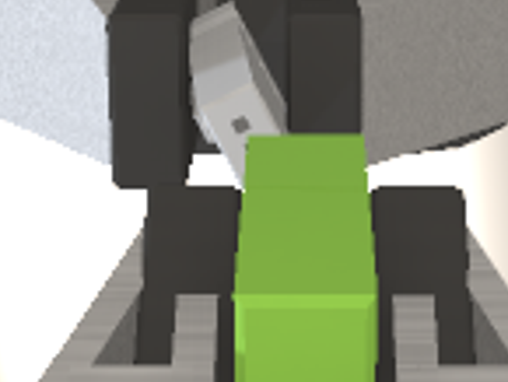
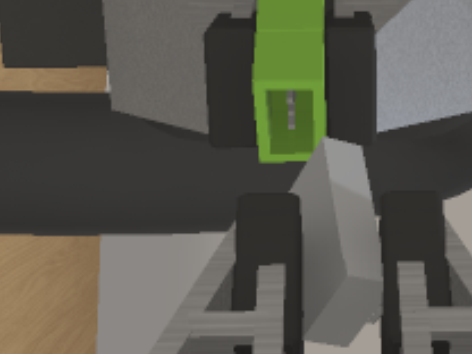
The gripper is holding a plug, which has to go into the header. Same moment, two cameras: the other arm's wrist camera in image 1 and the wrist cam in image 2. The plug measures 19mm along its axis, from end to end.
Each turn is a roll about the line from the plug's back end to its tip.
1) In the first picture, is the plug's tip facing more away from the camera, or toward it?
Toward
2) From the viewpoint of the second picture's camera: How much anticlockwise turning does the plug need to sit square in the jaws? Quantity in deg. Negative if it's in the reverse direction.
26
